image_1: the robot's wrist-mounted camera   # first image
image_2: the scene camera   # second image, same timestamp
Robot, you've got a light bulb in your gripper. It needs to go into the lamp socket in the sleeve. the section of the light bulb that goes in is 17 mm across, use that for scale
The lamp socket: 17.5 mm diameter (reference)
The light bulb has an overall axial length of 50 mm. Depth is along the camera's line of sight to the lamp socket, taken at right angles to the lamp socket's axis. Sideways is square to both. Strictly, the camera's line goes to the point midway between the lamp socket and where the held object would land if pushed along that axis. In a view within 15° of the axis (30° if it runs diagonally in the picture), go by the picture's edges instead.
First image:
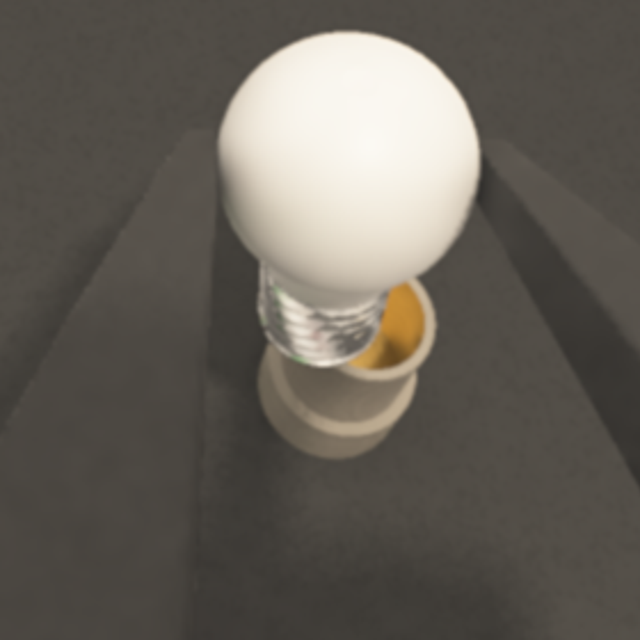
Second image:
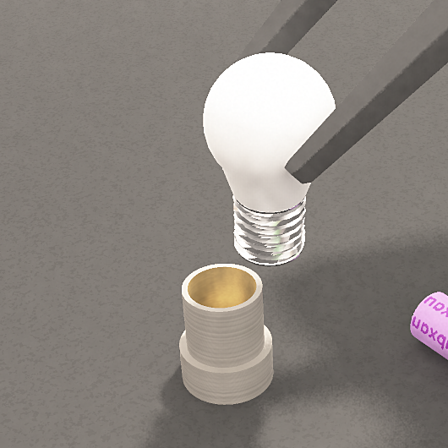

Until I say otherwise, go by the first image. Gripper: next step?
Tilt the light bulb's top 7° right, pivoting on its leading end. Shift the light bulb 6.4 mm right and 12.1 mm farther from the camera. Then guide it straight in.
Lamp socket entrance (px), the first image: (369, 315)
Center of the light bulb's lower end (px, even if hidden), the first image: (319, 311)
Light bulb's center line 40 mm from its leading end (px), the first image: (351, 138)
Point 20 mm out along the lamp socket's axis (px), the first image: (403, 252)
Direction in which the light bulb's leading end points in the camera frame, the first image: [-0.03, 0.62, 0.79]
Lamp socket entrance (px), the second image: (221, 286)
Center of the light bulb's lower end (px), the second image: (269, 245)
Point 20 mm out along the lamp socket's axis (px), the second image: (217, 220)
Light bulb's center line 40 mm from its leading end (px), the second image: (269, 102)
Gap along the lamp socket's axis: 16.2 mm
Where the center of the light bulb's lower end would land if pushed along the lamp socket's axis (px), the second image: (271, 299)
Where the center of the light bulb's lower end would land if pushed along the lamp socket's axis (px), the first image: (297, 359)
